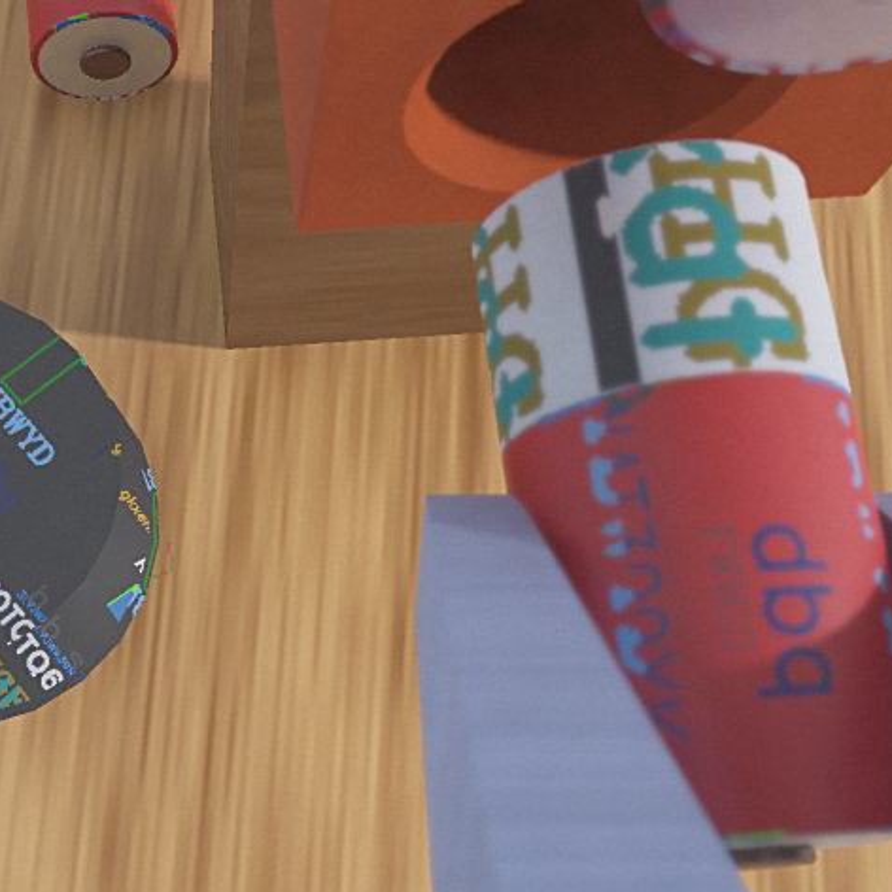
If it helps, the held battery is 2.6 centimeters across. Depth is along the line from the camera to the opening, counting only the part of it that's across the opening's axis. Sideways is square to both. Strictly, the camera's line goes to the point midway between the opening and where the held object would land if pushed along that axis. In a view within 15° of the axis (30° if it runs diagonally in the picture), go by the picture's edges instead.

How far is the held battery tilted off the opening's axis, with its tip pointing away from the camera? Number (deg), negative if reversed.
0
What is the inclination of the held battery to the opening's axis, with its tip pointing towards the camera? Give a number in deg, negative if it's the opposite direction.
0
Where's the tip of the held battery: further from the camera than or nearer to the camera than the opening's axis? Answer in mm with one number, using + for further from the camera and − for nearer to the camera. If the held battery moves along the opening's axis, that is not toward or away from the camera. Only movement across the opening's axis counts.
1.0
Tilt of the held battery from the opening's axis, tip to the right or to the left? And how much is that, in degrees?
0°
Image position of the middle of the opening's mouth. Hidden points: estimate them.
(600, 93)
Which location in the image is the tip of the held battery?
(632, 223)
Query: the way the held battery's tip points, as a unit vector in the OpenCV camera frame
[-0.07, -0.95, 0.29]
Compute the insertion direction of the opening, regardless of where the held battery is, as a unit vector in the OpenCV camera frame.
[-0.07, -0.95, 0.29]
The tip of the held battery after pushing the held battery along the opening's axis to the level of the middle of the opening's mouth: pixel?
(610, 97)
